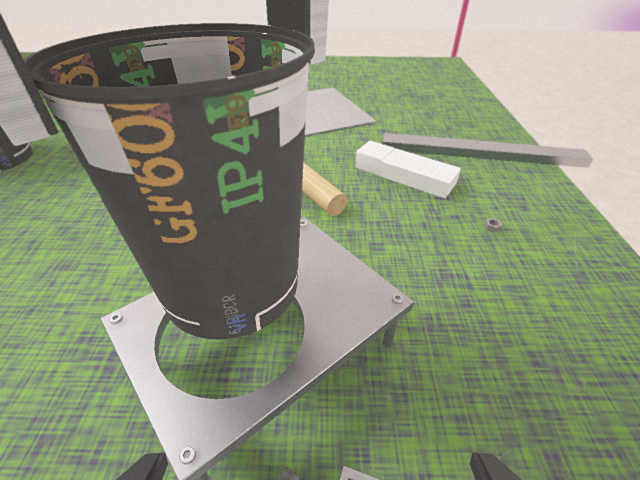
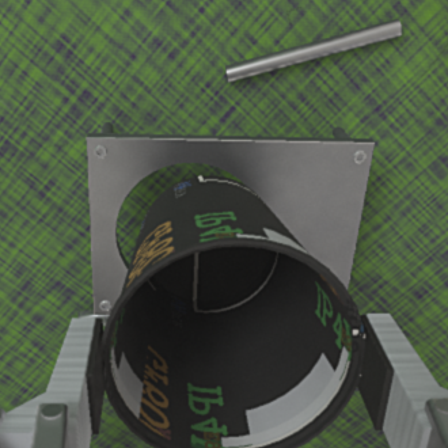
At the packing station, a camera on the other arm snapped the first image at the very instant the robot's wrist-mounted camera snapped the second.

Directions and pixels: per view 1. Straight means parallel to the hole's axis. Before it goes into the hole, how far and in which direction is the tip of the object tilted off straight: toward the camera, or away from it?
3° toward the camera

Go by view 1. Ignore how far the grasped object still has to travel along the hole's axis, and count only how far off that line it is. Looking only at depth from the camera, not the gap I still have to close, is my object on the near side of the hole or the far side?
It's on the far side.

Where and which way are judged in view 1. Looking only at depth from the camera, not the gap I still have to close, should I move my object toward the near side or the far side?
Toward the near side.

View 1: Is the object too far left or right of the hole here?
right

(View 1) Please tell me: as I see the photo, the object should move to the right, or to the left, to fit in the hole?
To the left

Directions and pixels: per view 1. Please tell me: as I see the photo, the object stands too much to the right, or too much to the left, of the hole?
Too much to the right
